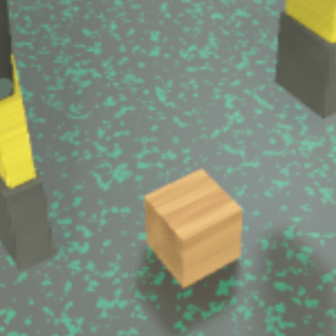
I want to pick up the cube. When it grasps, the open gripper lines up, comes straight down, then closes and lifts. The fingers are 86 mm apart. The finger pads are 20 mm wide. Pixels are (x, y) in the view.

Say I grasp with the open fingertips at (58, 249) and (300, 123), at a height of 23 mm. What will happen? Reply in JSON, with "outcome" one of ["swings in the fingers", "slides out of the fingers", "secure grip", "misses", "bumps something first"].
{"outcome": "misses"}
